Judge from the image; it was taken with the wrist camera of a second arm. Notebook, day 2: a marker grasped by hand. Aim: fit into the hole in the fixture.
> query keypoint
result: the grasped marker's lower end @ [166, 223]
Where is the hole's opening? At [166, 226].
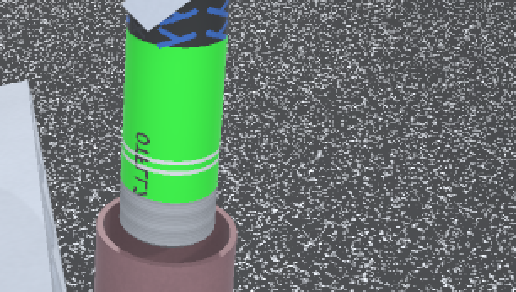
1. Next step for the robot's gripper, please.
It's lined up and straight, so slide it straight in.
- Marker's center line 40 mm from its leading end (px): [176, 36]
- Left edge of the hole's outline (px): [103, 220]
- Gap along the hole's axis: 0.6 mm
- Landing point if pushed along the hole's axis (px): [166, 226]
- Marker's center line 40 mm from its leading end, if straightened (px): [176, 36]
